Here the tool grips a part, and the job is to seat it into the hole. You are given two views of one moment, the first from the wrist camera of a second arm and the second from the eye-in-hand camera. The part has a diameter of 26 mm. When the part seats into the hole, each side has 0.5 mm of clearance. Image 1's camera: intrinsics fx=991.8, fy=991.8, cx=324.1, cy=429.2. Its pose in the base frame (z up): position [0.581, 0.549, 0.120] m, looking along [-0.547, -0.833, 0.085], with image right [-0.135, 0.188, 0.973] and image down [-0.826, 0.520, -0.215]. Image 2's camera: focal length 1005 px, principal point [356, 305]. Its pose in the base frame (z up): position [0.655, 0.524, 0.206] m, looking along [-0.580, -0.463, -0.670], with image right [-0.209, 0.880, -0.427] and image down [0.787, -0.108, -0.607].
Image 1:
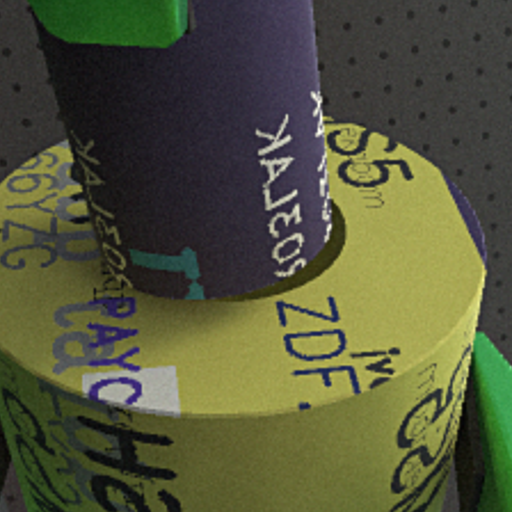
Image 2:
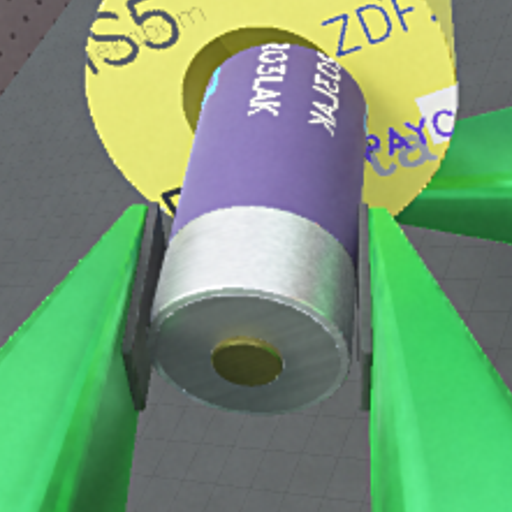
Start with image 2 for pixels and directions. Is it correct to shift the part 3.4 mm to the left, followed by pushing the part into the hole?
Not yet. Tilt the part's tail end 7° nearer to the camera, pivoting on its tip. Then make that move, and push it straight in.
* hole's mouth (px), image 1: [229, 228]
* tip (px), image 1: [216, 233]
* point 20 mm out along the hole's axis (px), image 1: [221, 61]
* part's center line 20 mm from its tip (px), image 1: [184, 58]
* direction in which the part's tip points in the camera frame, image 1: [0.08, 0.72, 0.69]
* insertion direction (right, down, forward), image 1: [-0.03, 0.69, 0.72]
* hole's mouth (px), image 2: [265, 104]
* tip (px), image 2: [286, 112]
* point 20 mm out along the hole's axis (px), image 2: [251, 175]
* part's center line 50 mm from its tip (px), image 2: [247, 357]
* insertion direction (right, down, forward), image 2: [0.04, -0.66, 0.75]
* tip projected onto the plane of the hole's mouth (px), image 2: [287, 107]
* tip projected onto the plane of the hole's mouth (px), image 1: [217, 244]
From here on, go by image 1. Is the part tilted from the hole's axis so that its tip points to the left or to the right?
right
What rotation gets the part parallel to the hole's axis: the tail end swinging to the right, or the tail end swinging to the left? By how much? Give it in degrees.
right, 6°
